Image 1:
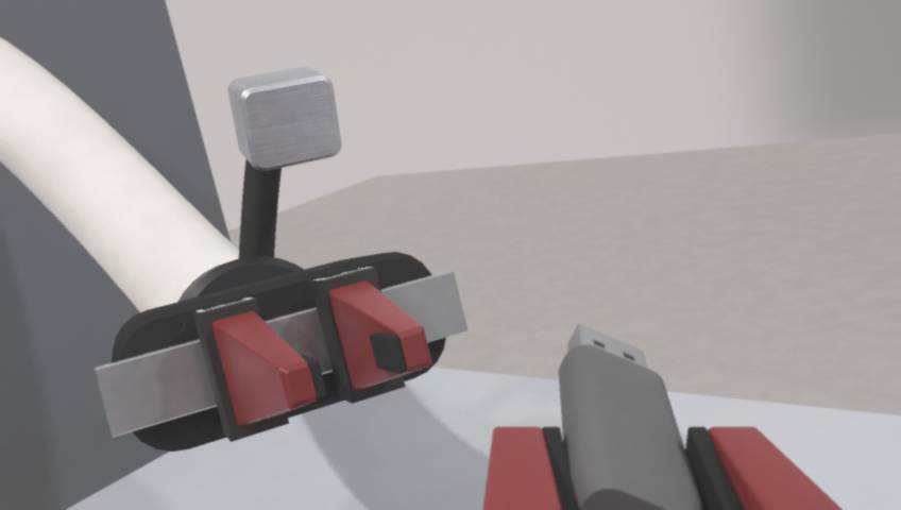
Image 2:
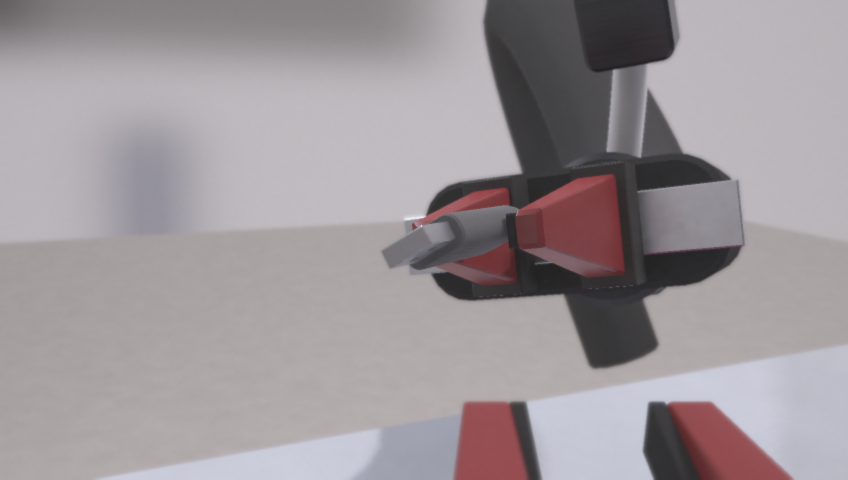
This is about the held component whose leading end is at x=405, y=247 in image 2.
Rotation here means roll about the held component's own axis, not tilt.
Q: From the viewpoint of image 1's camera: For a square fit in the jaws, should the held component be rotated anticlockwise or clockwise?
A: anticlockwise

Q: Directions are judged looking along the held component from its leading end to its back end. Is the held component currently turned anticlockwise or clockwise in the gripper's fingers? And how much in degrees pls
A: anticlockwise, 23°

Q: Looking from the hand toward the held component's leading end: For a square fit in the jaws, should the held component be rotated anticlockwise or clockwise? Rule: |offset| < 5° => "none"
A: anticlockwise

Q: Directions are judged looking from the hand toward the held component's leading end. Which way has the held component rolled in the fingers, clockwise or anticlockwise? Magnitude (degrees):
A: clockwise, 23°
